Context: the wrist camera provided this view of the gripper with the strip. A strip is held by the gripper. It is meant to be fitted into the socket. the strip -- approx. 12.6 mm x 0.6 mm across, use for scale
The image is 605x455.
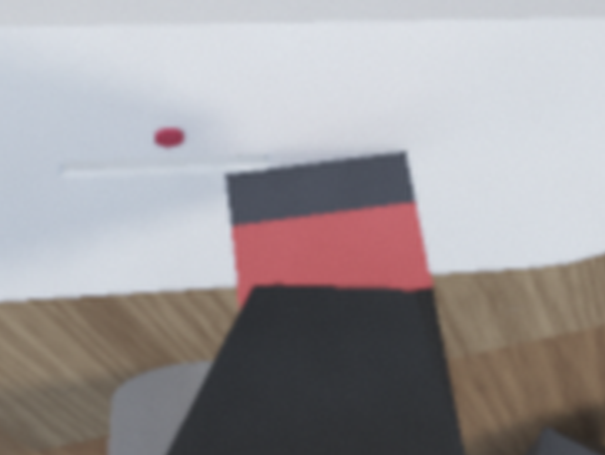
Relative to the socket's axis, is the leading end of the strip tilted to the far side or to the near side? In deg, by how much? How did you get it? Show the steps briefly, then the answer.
If it were straight, the strip would be seen about 60° from end-on
It's seen about 63° from end-on
Its tail end leans 63 - 60 = 3° to the far side, so its leading end points to the near side
=> near side, 3 degrees

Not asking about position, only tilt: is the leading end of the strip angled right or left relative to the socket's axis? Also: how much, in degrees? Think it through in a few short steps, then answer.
Leading end at [316, 163]
10 mm back along its center line: [337, 301]
If it were straight, that would be at [332, 297]
The difference has a component of 4.9 px right
At about 15.58 px/mm, that's 4.9 / 15.58 = 0.3 mm
Its tail end leans asin(0.3 / 10) = 2° that way, so its leading end points left
=> left, 2 degrees

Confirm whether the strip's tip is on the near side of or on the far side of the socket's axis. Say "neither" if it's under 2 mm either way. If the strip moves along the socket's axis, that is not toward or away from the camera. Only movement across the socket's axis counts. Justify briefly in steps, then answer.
Leading end at [316, 163], socket at [167, 165]
Gap along the axis ≈ 0.4 mm
Pushed straight in, it lands at [316, 159]
Its miss has a component of 7.9 px to the far side
Scale that way ≈ 7.58 px/mm
Offset = 7.9 / 7.58 = 1.0 mm
=> neither

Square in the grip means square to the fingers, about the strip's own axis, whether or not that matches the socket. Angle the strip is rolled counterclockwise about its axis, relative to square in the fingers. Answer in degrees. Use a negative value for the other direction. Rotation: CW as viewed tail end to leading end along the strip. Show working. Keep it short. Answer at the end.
Across its leading end, its midline runs from [224, 175] to [406, 152]
Square in the fingers, that would run from [224, 177] to [407, 150]
So it's rolled about 3° clockwise
=> -3

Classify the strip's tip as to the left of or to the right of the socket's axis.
right

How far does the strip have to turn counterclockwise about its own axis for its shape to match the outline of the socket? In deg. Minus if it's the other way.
-6

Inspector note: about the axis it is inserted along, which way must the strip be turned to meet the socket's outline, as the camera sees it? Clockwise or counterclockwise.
clockwise
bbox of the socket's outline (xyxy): [63, 155, 269, 175]
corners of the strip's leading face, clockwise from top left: [224, 173], [407, 150], [406, 154], [224, 177]
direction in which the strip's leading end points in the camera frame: [-0.18, -0.83, 0.53]
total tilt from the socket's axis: 4 degrees
